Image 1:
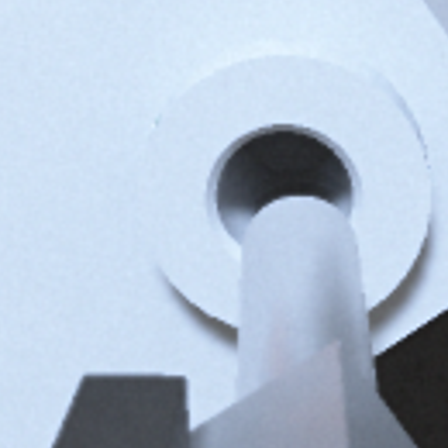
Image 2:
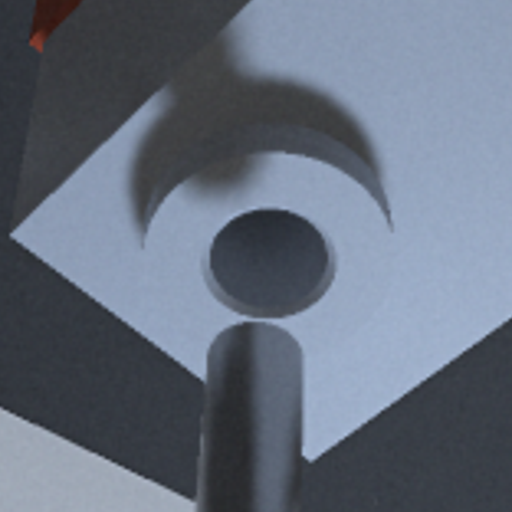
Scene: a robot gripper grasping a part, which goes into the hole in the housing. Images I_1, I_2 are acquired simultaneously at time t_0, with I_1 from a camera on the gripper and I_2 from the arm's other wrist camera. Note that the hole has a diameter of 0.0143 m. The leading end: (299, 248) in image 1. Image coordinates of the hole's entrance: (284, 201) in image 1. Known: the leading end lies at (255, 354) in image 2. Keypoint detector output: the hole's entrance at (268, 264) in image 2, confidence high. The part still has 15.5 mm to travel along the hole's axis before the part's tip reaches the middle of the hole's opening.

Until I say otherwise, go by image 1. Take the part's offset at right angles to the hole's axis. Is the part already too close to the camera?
Yes
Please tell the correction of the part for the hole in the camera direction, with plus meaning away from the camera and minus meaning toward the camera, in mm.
+1 mm
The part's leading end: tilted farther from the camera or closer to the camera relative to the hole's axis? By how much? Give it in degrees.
0 degrees
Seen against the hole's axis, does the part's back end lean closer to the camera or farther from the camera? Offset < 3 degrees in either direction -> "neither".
neither
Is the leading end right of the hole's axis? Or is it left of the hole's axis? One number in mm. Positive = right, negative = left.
2
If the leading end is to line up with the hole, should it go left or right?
Left
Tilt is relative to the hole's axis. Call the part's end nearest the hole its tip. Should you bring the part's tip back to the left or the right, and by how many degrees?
The right, 2°
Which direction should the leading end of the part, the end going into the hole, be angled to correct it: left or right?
right
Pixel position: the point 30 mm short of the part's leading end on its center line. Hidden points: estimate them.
(306, 392)
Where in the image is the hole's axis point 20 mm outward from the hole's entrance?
(278, 277)
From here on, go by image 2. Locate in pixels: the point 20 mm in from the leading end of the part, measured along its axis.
(250, 476)
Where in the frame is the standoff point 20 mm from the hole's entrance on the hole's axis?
(271, 371)
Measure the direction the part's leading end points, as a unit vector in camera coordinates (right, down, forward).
[0.03, -0.75, 0.67]
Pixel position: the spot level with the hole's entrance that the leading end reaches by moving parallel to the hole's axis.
(254, 273)
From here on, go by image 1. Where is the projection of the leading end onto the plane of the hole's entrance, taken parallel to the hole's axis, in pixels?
(302, 191)
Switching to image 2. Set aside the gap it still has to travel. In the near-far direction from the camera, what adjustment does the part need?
Move it nearer the camera.
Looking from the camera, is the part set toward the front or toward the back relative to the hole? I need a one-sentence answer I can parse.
It is set toward the back.
